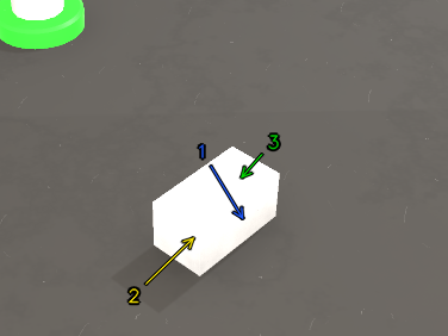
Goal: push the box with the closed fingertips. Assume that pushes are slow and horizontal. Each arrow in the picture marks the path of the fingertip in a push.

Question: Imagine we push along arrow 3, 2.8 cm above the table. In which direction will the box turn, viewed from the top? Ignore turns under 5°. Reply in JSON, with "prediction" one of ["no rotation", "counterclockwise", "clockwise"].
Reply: {"prediction": "no rotation"}
